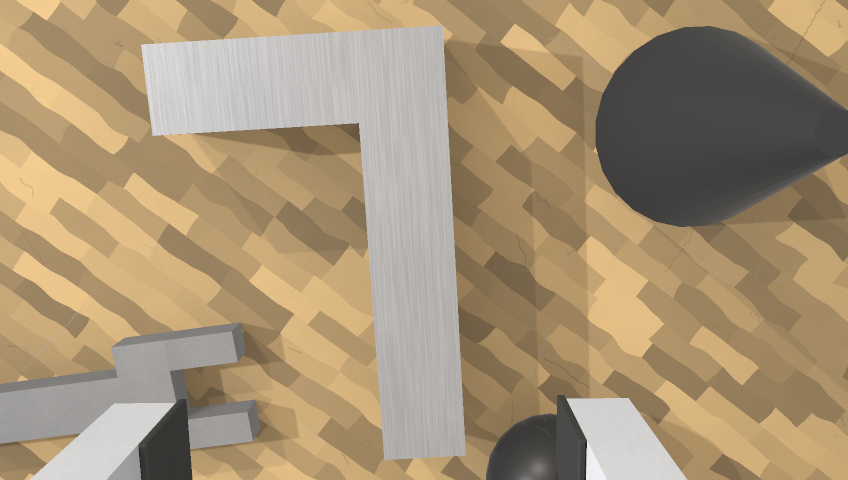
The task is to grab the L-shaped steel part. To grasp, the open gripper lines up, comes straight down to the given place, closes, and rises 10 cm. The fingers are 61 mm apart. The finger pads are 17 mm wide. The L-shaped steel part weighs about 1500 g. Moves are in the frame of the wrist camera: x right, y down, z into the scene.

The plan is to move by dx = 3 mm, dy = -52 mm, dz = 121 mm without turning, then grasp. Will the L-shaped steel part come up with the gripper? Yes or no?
Yes
